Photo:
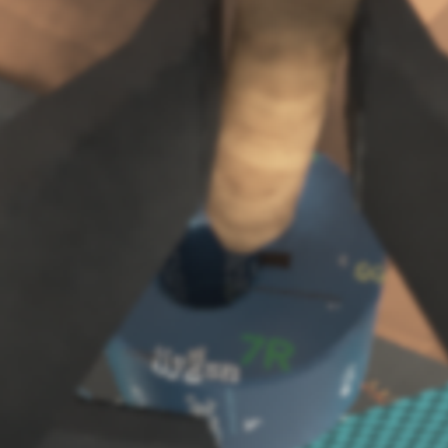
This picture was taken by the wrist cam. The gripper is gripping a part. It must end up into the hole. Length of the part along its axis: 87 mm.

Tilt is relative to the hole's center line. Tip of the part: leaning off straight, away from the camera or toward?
Away
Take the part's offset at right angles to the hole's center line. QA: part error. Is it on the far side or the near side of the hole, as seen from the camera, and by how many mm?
Far side, 2.2 mm
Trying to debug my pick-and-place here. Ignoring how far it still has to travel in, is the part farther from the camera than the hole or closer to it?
Farther
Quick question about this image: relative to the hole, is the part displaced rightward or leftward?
It's displaced rightward.
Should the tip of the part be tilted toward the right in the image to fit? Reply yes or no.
yes
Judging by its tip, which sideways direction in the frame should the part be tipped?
Right
